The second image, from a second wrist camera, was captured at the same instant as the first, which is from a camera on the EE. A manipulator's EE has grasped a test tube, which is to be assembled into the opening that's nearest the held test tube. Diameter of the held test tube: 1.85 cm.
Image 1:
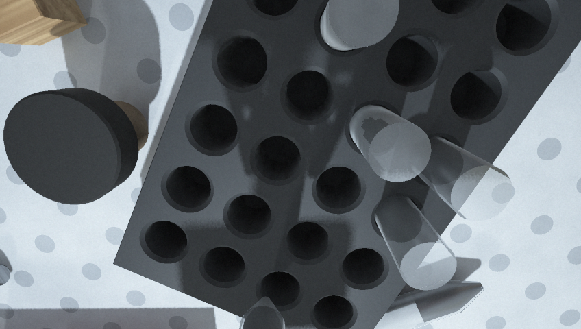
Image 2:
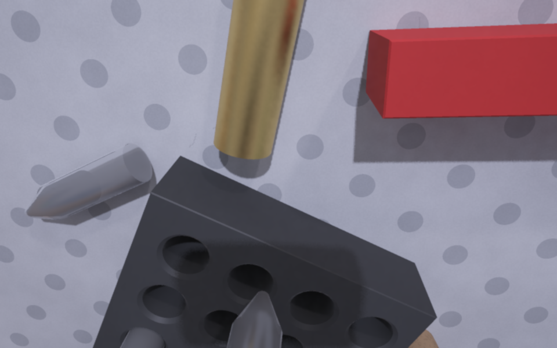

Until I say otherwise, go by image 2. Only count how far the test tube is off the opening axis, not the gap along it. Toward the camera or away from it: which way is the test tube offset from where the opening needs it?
Toward
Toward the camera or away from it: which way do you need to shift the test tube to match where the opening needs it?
Away
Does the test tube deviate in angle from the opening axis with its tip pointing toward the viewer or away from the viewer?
Toward
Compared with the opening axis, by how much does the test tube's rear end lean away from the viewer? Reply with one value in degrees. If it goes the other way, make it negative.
+5
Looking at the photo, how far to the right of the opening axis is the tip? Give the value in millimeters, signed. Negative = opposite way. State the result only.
+5.9
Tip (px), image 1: (265, 301)
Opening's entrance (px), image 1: (279, 291)
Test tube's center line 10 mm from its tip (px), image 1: (263, 315)
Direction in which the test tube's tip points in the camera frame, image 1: [0.00, -0.21, 0.98]
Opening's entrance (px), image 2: (249, 285)
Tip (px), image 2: (262, 295)
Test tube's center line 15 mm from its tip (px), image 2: (257, 327)
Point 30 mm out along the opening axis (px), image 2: (237, 346)
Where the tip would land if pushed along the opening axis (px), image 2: (264, 284)
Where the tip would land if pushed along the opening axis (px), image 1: (266, 292)
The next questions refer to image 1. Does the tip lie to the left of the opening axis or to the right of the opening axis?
Left
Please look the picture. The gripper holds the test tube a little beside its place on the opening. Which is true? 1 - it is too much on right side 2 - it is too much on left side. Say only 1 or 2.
2
